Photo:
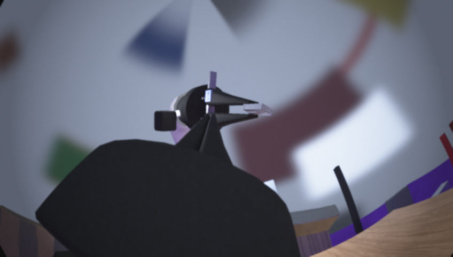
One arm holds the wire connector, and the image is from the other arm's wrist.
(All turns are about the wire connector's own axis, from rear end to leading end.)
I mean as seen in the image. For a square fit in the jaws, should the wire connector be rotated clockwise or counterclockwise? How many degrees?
Counterclockwise, 17°
